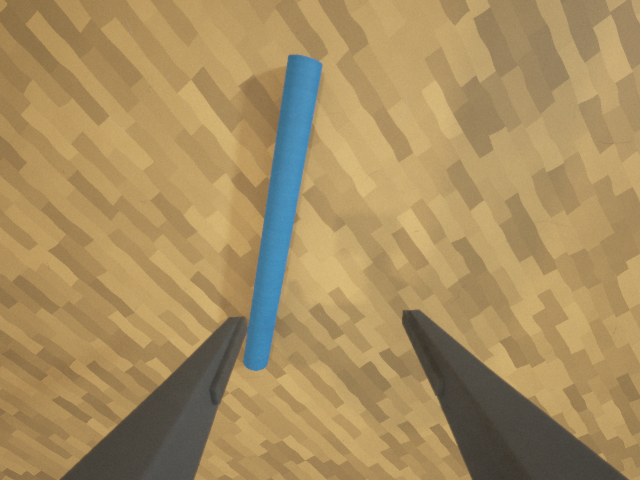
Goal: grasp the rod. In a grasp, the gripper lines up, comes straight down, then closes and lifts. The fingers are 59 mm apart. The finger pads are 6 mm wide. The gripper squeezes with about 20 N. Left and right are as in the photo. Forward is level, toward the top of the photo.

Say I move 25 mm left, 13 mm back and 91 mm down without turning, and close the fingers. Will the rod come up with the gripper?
Yes
